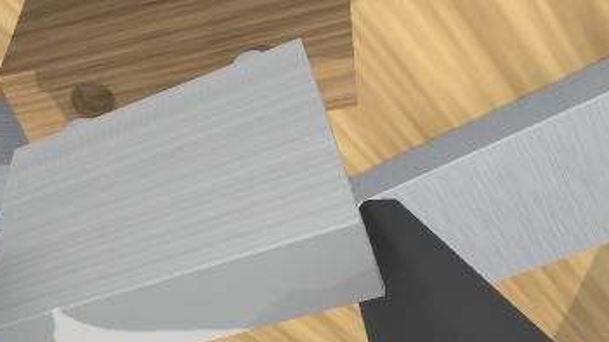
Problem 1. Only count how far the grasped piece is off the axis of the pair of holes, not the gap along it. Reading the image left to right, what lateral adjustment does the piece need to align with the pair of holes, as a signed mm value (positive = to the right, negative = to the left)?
+2 mm
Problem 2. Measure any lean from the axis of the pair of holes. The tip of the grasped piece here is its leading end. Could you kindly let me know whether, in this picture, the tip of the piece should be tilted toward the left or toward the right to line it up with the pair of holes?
The tip should be tilted toward the right.
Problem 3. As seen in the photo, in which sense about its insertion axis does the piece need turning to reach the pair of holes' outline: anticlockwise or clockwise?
clockwise
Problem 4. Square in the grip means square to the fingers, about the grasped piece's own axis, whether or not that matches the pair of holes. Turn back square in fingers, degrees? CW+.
+23°
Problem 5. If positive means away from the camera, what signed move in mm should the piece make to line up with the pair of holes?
+2 mm
